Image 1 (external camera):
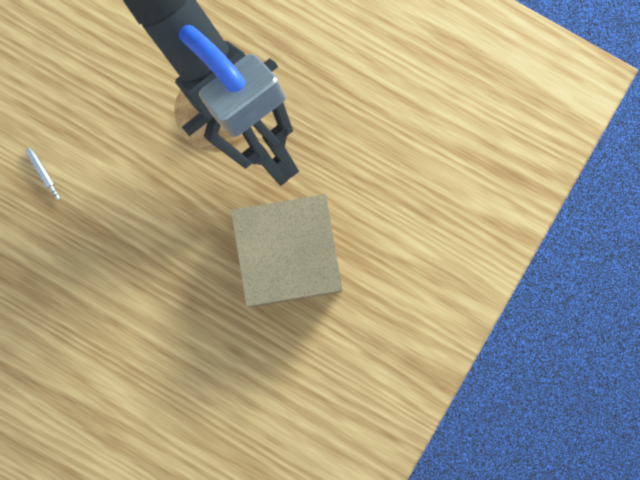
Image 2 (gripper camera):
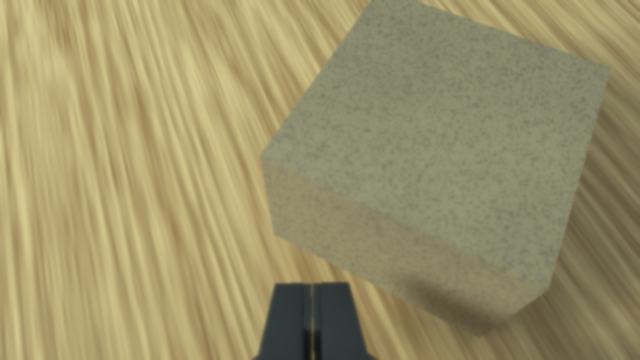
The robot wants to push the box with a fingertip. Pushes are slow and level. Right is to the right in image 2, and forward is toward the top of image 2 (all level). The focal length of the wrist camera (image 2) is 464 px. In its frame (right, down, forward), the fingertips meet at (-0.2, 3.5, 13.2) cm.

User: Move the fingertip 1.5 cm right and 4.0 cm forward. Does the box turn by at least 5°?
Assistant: Yes.

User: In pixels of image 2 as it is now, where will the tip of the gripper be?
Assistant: (358, 182)

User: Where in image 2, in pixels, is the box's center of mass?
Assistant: (427, 158)

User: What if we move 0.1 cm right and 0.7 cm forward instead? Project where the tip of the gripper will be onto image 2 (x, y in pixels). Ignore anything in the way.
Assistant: (316, 278)

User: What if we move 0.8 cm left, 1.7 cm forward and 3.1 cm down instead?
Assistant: (289, 281)
